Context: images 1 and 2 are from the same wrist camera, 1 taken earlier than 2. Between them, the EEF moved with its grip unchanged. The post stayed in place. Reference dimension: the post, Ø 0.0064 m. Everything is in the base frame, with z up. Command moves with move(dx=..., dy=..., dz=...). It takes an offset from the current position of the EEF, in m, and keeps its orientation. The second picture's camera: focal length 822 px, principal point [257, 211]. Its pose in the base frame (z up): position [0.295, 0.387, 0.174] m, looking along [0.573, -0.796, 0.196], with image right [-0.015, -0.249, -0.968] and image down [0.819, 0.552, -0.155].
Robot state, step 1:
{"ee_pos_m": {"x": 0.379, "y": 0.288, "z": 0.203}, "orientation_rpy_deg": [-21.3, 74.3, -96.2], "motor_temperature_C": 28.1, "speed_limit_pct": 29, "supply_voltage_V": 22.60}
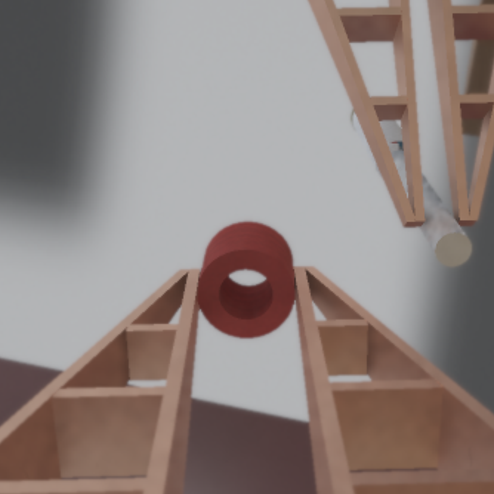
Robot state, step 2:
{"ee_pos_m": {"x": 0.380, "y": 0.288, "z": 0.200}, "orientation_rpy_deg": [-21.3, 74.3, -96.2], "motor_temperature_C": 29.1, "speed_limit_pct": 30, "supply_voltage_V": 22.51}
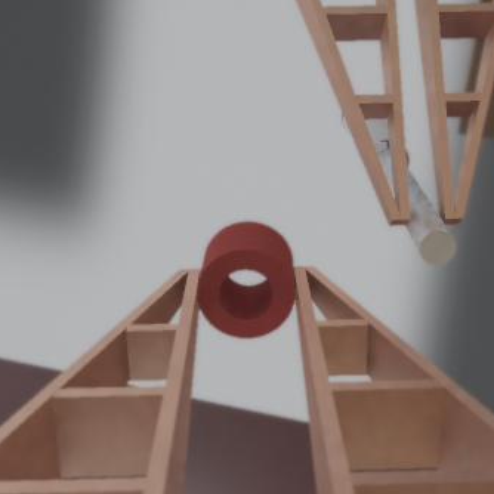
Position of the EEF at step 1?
{"x": 0.379, "y": 0.288, "z": 0.203}
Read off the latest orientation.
[-21.3, 74.3, -96.2]
